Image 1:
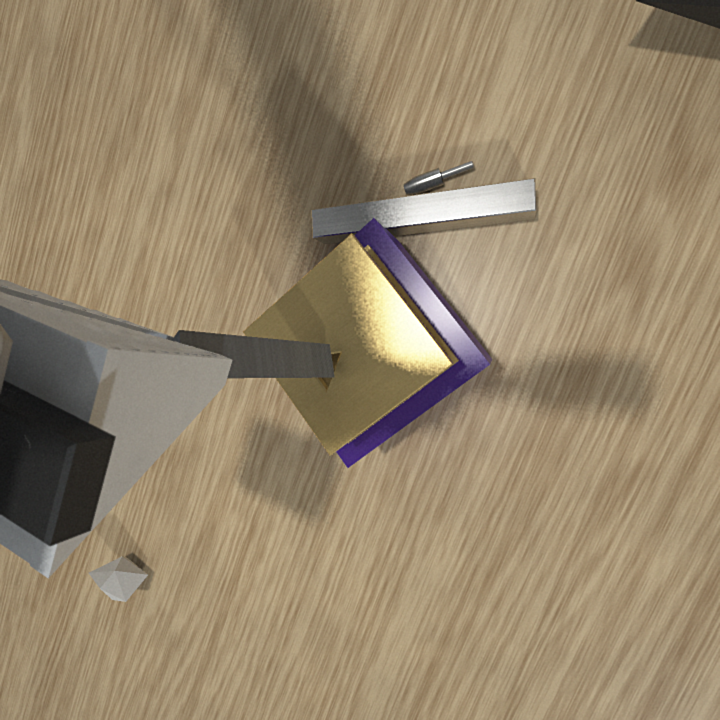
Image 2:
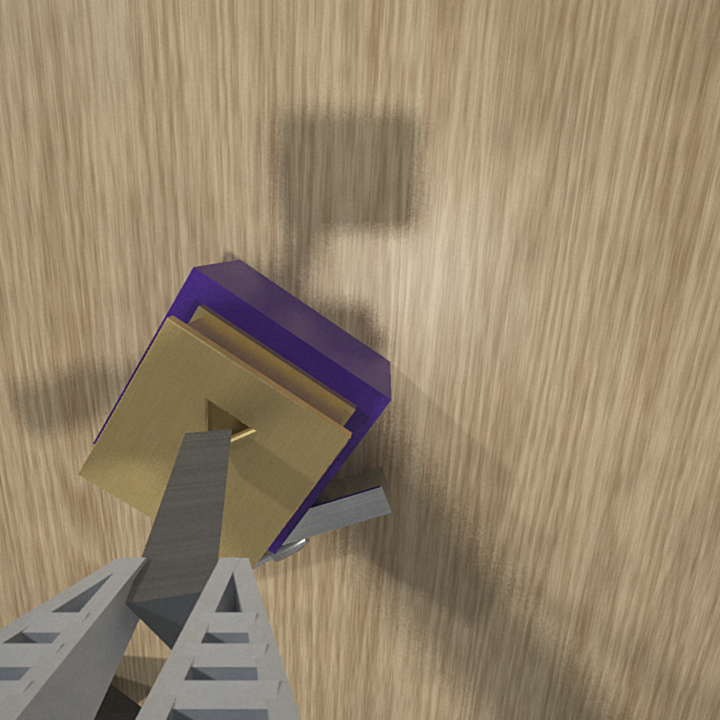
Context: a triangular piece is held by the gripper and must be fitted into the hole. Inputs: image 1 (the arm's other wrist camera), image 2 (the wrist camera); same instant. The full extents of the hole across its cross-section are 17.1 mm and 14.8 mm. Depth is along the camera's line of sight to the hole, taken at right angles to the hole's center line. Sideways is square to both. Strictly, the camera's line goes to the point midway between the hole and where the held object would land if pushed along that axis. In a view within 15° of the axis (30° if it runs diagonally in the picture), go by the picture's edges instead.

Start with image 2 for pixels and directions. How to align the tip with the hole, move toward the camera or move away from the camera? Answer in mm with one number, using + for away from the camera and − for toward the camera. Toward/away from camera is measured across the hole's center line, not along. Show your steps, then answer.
Image 2: tip at (209, 443), hole at (222, 427)
Image 1: tip at (324, 362), hole at (322, 366)
Let g be the gap along the axis, d the offset away from image 2's camera, and s the offset to the right in image 2
s ≈ 0.2 mm
In image 2 it looks 5.9 mm out along the axis: 0.5 g + 0.86 d = 5.9
In image 1 it looks -0.9 mm out along the axis: 0.37 g - 0.86 d + 0.35 s = -0.9
Solving: g = 5.7 mm, d = 3.6 mm
So: -3.6
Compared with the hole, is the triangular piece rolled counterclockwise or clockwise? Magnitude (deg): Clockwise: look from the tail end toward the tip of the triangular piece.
34° counterclockwise
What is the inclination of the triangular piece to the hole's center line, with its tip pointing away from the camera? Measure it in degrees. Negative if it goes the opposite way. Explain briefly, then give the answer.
Tip at (209, 443)
50 mm back along its center line: (189, 540)
If it were straight, that would be at (121, 547)
The difference has a component of 38.7 px toward the camera
At about 4.03 px/mm, that's 38.7 / 4.03 = 9.6 mm
Its tail end leans asin(9.6 / 50) = 11° that way, so its tip points away from the camera
So: 11
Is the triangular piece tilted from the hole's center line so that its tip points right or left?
left
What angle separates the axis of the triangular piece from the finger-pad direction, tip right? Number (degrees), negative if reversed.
-13
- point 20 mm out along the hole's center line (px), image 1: (303, 369)
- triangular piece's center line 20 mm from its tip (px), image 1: (292, 361)
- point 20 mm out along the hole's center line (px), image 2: (197, 455)
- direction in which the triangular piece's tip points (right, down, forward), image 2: [-0.22, -0.24, 0.95]
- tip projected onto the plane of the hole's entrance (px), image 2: (216, 435)
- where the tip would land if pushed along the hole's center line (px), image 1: (329, 362)
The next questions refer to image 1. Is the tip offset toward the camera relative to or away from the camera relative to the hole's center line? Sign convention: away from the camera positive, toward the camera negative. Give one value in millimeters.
-3.2
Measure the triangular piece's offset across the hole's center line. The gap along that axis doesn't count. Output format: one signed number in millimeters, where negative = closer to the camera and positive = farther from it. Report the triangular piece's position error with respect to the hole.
-3.2
